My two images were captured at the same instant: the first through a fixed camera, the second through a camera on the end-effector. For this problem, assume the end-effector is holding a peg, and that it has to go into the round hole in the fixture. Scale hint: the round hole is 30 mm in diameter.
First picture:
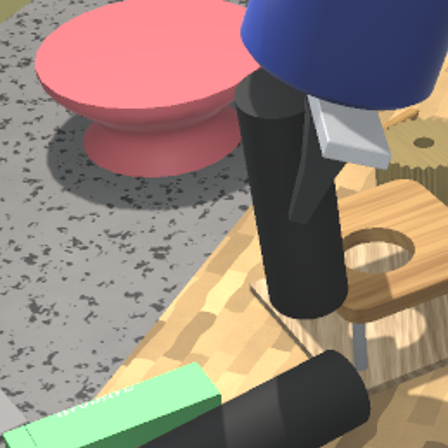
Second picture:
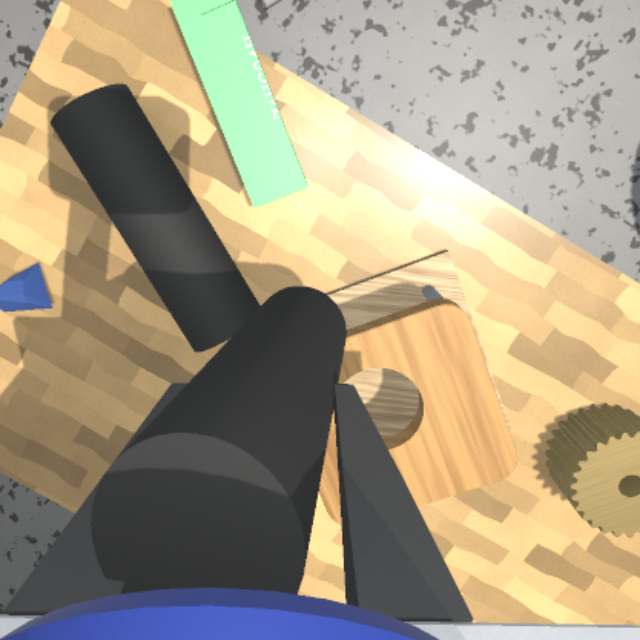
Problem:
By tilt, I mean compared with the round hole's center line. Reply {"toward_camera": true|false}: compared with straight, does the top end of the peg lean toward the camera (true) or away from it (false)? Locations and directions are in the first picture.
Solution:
{"toward_camera": true}

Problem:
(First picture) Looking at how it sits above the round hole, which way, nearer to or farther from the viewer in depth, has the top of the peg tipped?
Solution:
Toward the viewer

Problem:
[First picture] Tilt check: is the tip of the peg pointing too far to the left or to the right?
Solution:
right

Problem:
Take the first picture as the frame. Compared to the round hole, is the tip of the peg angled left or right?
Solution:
Right.

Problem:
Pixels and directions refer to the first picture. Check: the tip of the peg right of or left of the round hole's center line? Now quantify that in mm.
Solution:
left, 25.9 mm

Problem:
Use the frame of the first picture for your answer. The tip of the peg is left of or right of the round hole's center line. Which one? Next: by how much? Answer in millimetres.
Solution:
left, 25.9 mm

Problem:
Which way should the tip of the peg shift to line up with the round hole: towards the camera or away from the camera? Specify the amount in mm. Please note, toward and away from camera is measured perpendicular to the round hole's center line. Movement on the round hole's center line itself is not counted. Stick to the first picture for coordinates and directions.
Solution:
away, 29.2 mm

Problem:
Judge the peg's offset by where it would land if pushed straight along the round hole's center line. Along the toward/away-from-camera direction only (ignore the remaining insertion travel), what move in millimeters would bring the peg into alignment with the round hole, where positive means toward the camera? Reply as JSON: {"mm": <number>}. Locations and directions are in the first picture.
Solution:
{"mm": -29.2}
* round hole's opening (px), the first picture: [375, 249]
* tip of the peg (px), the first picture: [308, 291]
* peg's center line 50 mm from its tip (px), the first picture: [293, 189]
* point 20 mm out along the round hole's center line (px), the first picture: [373, 206]
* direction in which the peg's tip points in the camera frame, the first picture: [0.15, 0.76, 0.63]
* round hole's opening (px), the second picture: [378, 409]
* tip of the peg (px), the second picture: [300, 330]
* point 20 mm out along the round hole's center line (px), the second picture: [388, 445]
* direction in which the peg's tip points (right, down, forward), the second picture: [0.17, -0.09, 0.98]
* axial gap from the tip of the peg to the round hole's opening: 3.8 mm
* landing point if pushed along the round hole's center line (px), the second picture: [300, 326]
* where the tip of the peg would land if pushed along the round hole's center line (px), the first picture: [309, 299]

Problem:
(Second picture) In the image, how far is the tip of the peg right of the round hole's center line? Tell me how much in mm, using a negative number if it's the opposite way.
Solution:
-21.9
